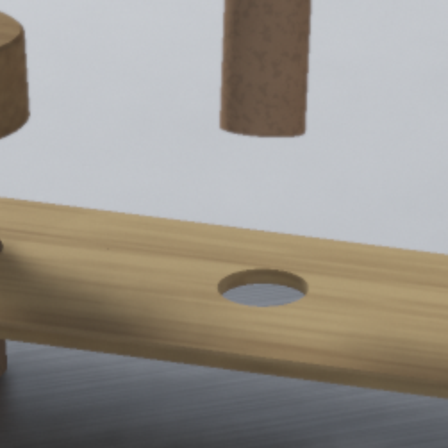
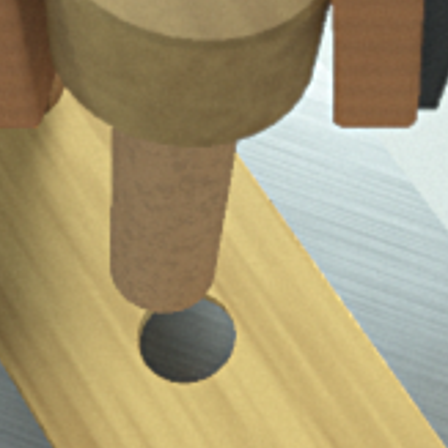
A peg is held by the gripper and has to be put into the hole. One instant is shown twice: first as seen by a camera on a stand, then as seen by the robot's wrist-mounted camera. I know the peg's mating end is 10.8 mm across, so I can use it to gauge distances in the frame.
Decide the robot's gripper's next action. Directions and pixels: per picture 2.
Tilt the peg's back end 12° to the left and 3° toward the viewer, pivoting on its tip. Then guide it straight in.
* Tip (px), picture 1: (262, 129)
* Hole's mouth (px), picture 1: (263, 287)
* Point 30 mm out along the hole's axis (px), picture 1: (260, 68)
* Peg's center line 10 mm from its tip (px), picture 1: (265, 50)
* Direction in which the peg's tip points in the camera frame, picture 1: [-0.09, 0.95, 0.30]
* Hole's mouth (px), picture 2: (186, 336)
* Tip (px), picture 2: (162, 266)
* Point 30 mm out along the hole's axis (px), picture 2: (150, 231)
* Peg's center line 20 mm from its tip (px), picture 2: (173, 155)
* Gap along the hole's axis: 22 mm
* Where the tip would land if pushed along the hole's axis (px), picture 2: (187, 338)
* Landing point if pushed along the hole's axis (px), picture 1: (264, 287)
